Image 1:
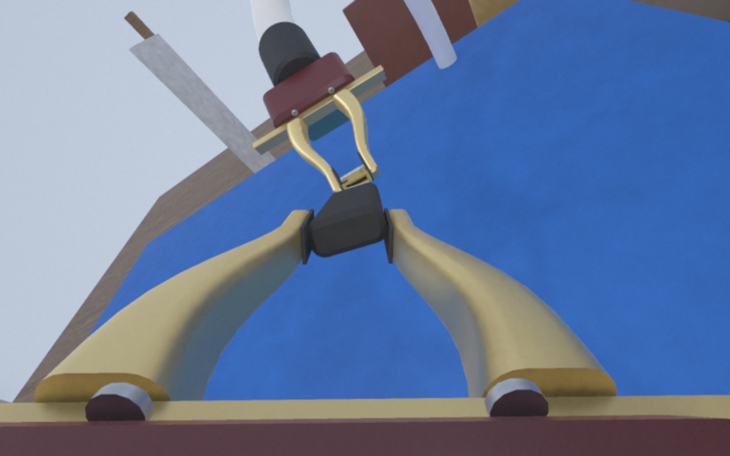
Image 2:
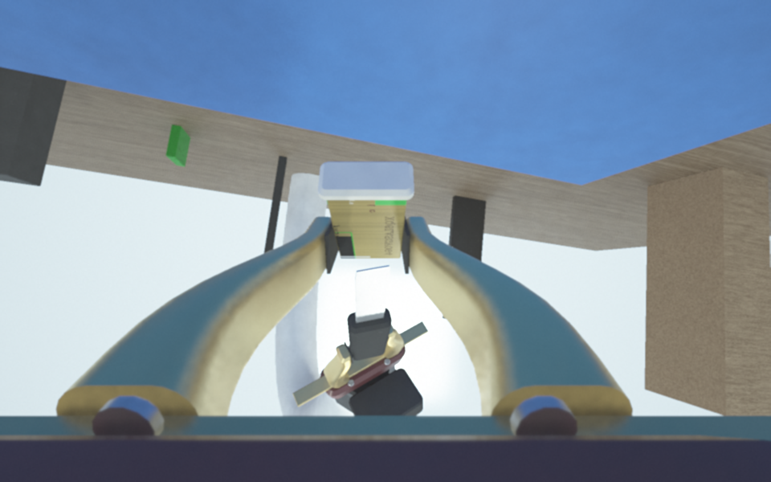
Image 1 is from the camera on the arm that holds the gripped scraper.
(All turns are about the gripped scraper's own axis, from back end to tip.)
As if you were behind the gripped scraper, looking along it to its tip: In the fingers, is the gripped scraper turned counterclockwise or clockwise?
counterclockwise

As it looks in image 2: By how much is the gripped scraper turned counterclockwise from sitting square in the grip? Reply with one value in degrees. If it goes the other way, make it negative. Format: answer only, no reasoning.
-17.1

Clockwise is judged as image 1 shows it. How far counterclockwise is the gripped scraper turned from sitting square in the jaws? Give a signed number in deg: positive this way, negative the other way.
17.1

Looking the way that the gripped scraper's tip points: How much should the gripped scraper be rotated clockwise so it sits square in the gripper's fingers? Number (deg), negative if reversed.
17.1
